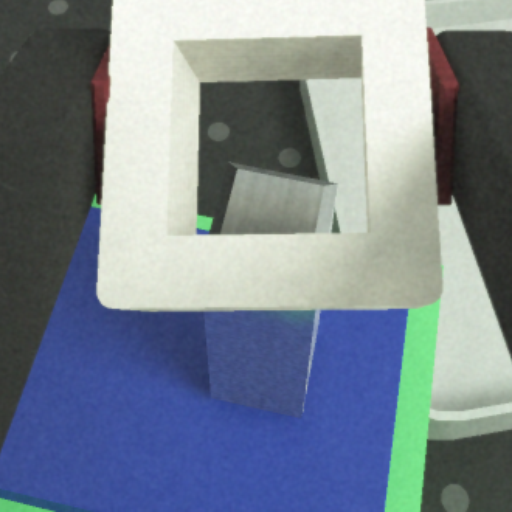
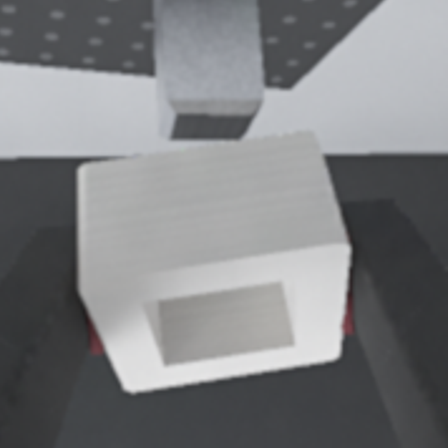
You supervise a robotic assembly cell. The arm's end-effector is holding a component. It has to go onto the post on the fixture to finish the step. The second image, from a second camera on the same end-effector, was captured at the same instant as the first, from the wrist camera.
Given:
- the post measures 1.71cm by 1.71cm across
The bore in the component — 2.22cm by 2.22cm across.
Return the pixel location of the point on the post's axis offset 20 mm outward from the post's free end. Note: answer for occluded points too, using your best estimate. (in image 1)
(274, 145)
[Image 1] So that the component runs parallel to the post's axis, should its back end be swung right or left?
Right
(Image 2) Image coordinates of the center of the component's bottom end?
(208, 215)
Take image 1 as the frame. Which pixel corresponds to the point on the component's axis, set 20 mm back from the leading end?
(268, 134)
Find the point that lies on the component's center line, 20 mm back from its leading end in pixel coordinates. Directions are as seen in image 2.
(223, 319)
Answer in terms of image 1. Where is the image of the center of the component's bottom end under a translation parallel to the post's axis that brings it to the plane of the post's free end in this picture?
(277, 218)
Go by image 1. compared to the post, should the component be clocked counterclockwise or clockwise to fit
clockwise
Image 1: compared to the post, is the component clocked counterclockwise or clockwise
counterclockwise
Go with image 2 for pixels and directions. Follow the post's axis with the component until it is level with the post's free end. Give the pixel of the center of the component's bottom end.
(203, 127)
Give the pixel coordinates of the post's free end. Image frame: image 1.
(271, 217)
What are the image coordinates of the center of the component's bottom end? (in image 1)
(280, 161)
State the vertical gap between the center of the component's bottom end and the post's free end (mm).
16.2 mm
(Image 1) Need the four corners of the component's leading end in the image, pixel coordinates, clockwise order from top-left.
(148, 32), (412, 24), (429, 308), (136, 311)
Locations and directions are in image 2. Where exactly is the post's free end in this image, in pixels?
(209, 128)
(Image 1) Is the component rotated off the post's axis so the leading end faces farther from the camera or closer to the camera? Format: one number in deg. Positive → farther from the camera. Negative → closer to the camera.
21
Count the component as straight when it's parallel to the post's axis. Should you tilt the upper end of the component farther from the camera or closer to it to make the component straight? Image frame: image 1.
farther
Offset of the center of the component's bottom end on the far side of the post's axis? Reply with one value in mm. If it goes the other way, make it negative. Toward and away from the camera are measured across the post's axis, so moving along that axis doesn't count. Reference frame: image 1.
-0.2
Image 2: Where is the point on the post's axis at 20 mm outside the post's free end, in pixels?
(215, 237)
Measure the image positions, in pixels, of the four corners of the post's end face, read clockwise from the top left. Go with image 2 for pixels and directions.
(175, 113), (252, 114), (238, 140), (168, 140)
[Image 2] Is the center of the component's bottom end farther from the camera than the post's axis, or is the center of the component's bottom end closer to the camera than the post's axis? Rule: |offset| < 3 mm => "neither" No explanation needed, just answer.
neither
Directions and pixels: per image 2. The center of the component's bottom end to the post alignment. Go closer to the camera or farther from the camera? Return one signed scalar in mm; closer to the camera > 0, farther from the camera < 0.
-0.2
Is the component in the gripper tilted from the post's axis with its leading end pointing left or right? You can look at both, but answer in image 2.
Left
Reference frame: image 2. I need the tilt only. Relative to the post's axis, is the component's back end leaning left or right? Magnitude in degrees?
Right, 4 degrees
